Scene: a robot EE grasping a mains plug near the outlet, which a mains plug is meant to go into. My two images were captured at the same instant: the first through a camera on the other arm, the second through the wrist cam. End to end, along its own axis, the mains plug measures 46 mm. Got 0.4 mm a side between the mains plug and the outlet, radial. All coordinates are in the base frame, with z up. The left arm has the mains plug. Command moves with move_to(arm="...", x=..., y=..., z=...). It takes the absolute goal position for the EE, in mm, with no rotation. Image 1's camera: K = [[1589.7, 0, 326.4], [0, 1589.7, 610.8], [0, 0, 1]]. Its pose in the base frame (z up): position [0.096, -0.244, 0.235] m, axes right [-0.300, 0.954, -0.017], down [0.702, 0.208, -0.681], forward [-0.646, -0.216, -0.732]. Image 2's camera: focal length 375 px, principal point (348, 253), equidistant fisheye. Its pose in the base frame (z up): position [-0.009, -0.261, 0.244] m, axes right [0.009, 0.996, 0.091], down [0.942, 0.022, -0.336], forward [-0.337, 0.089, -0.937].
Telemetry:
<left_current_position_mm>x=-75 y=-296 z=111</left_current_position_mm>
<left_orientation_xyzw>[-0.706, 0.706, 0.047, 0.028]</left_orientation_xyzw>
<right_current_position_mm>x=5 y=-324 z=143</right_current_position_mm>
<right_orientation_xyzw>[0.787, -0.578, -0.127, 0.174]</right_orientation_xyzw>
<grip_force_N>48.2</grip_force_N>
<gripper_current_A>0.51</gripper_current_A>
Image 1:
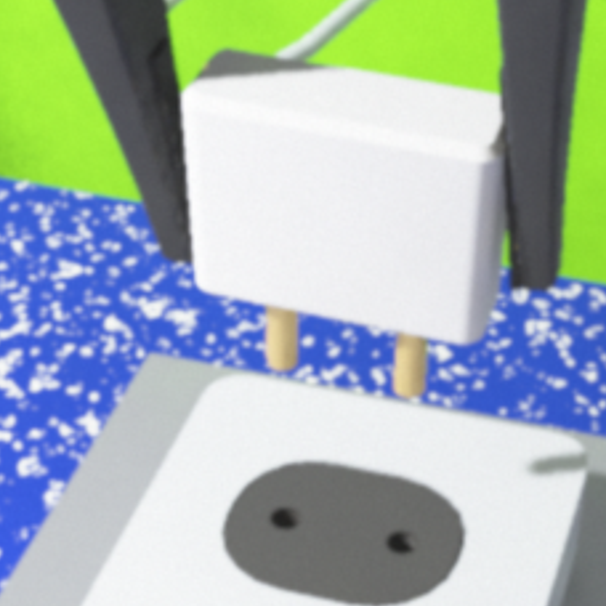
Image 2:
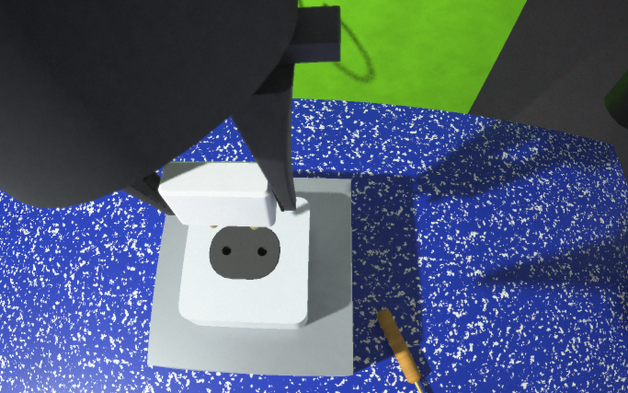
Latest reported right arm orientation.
[0.787, -0.578, -0.127, 0.174]

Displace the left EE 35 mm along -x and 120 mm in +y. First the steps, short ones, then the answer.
Now at x=-75 y=-296 z=111
Move by x=-35 y=120 z=0
x: -75 - 35 = -110
y: -296 + 120 = -176
z: 111 + 0 = 111
Answer: move_to(arm="left", x=-110, y=-176, z=111)

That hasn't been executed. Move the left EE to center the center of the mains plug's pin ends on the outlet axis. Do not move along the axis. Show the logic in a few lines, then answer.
Now at x=-75 y=-296 z=111
Move by x=2 y=0 z=0
x: -75 + 2 = -73
y: -296 + 0 = -296
z: 111 + 0 = 111
Answer: move_to(arm="left", x=-73, y=-296, z=111)
